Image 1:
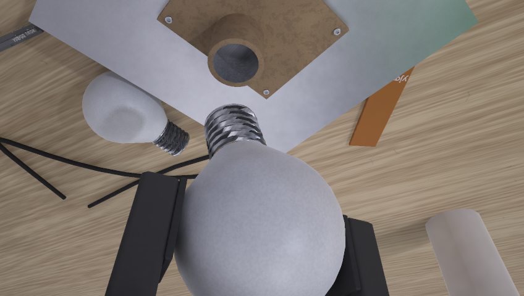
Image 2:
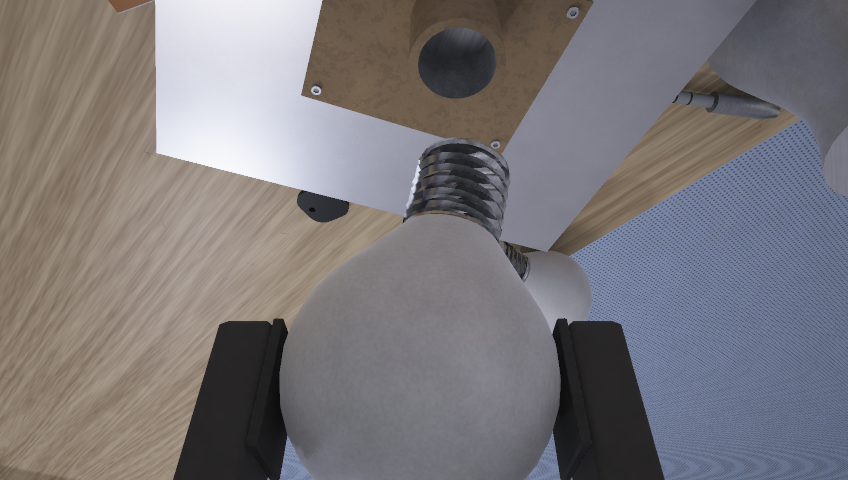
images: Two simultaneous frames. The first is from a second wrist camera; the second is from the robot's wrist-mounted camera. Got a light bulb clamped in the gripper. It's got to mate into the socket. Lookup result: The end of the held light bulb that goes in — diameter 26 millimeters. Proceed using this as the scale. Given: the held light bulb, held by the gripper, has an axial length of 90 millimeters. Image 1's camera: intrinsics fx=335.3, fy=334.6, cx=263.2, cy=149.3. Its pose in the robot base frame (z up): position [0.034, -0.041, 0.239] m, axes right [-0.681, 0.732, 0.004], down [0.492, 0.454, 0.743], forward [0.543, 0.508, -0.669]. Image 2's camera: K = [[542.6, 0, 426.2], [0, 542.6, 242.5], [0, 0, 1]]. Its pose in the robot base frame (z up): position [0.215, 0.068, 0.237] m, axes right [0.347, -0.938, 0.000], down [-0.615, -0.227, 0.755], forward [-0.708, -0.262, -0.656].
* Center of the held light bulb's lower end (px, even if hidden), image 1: (230, 124)
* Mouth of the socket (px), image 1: (235, 64)
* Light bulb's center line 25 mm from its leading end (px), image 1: (240, 161)
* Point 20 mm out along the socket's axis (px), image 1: (233, 85)
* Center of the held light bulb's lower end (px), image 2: (464, 168)
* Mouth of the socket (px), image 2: (457, 65)
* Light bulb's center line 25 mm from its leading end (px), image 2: (448, 242)
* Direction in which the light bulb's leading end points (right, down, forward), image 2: [0.20, -0.82, 0.54]
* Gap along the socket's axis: 51.3 mm
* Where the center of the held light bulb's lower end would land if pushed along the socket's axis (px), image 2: (457, 67)
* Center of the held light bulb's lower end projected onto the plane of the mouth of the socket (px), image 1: (236, 62)
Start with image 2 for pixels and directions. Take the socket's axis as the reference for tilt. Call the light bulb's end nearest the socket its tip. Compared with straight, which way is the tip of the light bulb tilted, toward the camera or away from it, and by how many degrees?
Toward the camera, 7°
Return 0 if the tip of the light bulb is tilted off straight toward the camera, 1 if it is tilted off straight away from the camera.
0
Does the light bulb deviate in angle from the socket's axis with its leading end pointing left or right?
Right
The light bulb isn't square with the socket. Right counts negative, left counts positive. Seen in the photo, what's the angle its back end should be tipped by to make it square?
-12°
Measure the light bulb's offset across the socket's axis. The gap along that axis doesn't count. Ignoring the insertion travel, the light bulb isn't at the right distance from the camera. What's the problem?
It's too far from the camera.
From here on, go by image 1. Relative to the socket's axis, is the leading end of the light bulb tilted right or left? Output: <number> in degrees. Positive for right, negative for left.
-13
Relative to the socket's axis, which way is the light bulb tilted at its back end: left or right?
Right
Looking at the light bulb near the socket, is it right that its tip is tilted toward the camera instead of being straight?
No
